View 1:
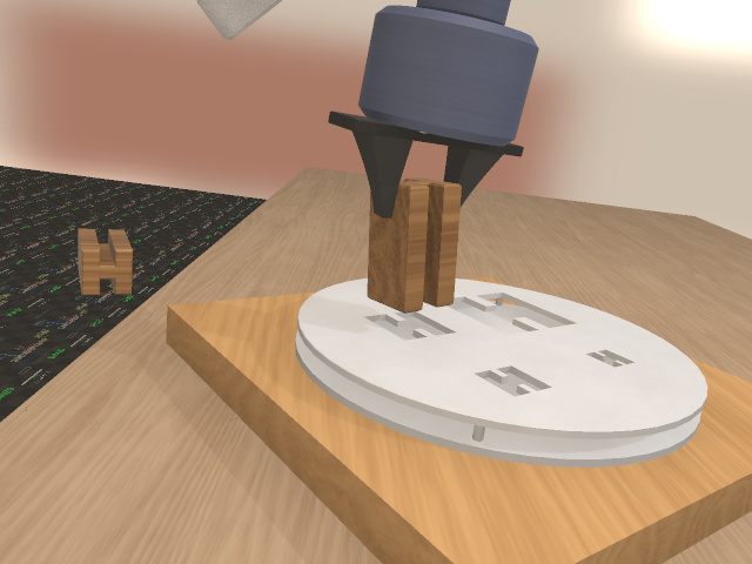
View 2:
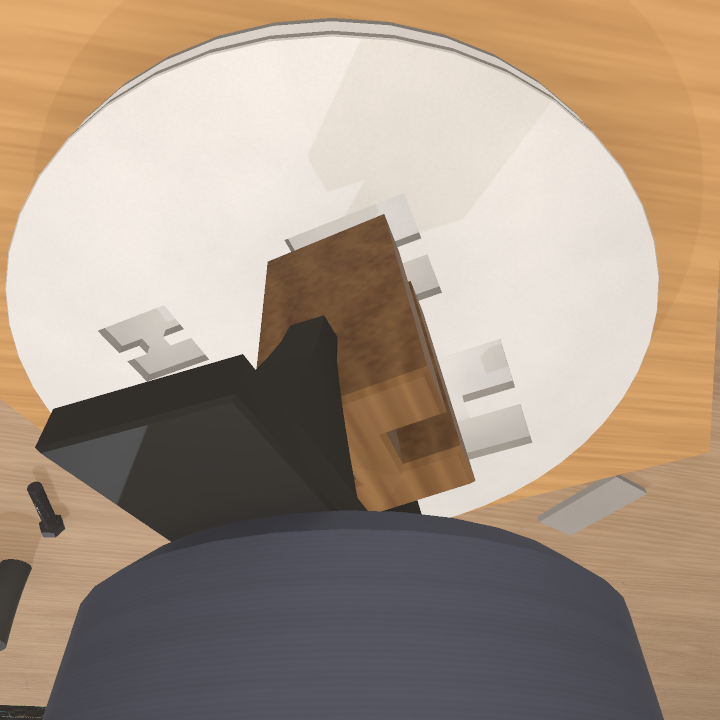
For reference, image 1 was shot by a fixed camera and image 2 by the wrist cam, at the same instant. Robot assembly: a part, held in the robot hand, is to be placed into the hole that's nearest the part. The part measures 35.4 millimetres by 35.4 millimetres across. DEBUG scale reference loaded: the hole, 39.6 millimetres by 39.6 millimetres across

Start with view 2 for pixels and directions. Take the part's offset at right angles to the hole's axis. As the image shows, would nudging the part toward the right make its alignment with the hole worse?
No
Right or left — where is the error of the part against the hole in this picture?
Left
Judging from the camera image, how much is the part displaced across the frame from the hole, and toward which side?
6.0 mm toward the left
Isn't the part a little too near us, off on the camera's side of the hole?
Yes
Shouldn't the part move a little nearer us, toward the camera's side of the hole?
No
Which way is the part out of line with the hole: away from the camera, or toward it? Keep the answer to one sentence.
It is out of line toward the camera.
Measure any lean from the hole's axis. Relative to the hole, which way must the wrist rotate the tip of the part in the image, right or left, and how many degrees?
Right, 2.6 degrees
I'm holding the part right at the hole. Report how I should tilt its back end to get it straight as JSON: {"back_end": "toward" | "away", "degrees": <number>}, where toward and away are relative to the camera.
{"back_end": "away", "degrees": 4.5}
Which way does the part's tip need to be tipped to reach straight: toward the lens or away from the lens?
Toward the lens, by 4.5°.
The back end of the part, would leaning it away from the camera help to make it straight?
Yes
